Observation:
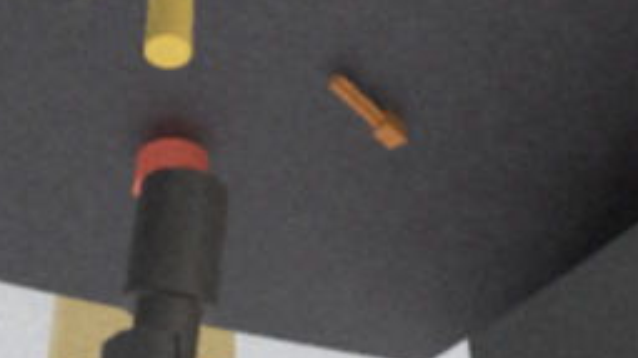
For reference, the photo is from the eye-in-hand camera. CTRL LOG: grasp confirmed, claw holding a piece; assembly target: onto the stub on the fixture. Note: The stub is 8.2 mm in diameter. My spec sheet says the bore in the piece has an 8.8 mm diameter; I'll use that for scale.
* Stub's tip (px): (167, 51)
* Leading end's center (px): (184, 189)
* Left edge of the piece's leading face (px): (139, 184)
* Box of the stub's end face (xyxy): [144, 35, 190, 67]
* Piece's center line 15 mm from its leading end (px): (173, 272)
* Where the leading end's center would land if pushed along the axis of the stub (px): (188, 78)
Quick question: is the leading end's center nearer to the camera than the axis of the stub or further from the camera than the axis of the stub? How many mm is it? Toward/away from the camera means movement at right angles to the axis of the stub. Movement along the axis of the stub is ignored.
Further, 6.8 mm
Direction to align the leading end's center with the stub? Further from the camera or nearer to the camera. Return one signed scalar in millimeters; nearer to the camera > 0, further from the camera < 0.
6.8
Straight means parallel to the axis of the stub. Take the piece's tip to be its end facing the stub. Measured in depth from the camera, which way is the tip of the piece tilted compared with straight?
Toward the camera
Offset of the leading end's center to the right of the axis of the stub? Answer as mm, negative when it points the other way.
4.0
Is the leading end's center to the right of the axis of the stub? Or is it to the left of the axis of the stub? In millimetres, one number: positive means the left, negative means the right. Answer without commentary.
-4.0
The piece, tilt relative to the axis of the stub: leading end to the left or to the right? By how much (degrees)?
Right, 4°
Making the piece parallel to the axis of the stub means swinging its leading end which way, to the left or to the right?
Left
